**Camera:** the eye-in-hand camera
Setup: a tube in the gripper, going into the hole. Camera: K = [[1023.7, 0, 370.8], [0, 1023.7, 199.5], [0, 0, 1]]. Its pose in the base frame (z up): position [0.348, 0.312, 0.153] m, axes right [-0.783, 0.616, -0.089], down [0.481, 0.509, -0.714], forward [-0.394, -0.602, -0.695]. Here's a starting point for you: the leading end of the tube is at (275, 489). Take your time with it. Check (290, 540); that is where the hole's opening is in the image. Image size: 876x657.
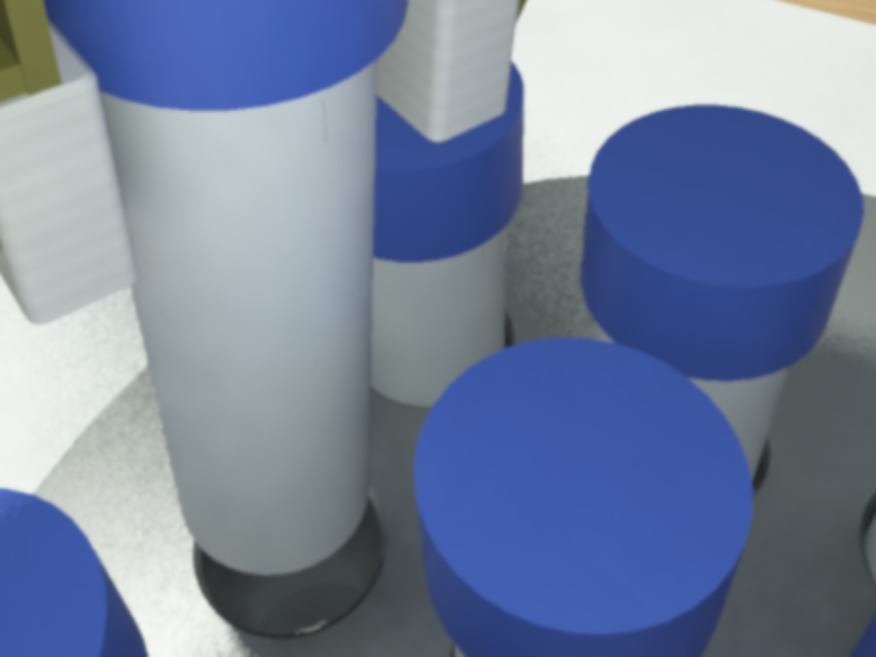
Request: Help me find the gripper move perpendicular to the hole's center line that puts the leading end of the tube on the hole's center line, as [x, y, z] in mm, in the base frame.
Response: [0.0, 0.0, 0.0]

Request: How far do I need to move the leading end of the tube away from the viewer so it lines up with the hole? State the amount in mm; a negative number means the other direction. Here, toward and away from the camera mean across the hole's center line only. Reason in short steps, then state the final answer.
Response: Tip at (275, 489), hole at (290, 540)
Gap along the axis ≈ 12.0 mm
Pushed straight in, it lands at (290, 540)
Its miss has a component of 0.0 px away from the viewer
Scale that way ≈ 7.44 px/mm
Offset = 0.0 / 7.44 = 0.0 mm
Answer: 0.0

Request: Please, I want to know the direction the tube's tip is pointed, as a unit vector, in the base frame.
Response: [0.09, -0.05, -0.99]

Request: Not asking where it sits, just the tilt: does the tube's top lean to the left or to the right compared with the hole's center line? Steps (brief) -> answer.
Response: Tip at (275, 489)
50 mm back along its center line: (242, 160)
If it were straight, that would be at (179, 168)
The difference has a component of 62.5 px to the right
At about 12.51 px/mm, that's 62.5 / 12.51 = 5.0 mm
Its top leans asin(5.0 / 50) = 6° that way, so its tip points to the left
Answer: Right

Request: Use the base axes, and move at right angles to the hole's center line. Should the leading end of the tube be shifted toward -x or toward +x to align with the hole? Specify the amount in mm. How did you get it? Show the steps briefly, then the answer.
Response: Move to the right ≈ 0.0 mm, along [-0.94, 0.34, 0.00]
Move away from the viewer ≈ 0.0 mm, along [-0.34, -0.94, 0.00]
x: 0.0 × -0.94 + 0.0 × -0.34 = 0.0 mm
Answer: 0.0 mm

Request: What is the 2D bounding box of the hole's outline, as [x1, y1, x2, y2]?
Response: [199, 460, 380, 631]

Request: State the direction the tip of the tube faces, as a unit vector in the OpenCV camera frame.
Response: [-0.01, 0.73, 0.69]

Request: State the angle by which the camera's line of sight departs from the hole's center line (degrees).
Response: 29
